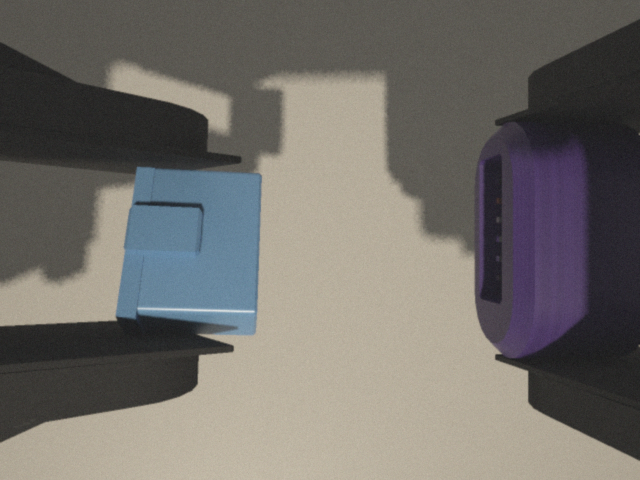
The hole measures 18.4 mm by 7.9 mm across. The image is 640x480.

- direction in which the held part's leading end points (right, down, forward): [0.99, 0.04, 0.11]
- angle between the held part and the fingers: 33°
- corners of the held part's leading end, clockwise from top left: [262, 170], [257, 314], [255, 337], [260, 203]
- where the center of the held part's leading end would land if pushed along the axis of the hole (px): [501, 252]
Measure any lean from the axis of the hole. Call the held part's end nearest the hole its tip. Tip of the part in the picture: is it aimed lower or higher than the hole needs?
lower
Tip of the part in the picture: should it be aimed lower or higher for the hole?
higher
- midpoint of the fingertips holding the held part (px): [187, 250]
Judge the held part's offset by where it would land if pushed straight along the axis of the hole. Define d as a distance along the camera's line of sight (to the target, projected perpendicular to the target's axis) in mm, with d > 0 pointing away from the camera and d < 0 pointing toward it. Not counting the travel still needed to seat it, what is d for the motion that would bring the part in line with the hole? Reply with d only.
4
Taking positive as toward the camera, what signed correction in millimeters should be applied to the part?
-4 mm
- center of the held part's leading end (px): [258, 253]
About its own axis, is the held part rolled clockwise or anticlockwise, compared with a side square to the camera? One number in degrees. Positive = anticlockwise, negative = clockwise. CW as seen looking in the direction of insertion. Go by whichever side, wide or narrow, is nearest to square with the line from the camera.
+26
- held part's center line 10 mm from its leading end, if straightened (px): [171, 253]
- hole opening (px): [490, 229]
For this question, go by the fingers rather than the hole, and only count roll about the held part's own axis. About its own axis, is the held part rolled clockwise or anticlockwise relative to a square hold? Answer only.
anticlockwise
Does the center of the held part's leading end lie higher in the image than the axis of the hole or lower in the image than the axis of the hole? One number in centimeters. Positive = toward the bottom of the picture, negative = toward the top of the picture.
+0.3
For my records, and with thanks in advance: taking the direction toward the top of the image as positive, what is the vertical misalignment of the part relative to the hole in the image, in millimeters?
-3 mm
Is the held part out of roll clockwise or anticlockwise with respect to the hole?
anticlockwise
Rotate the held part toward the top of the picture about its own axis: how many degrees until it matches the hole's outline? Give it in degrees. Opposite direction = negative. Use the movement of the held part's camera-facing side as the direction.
-27
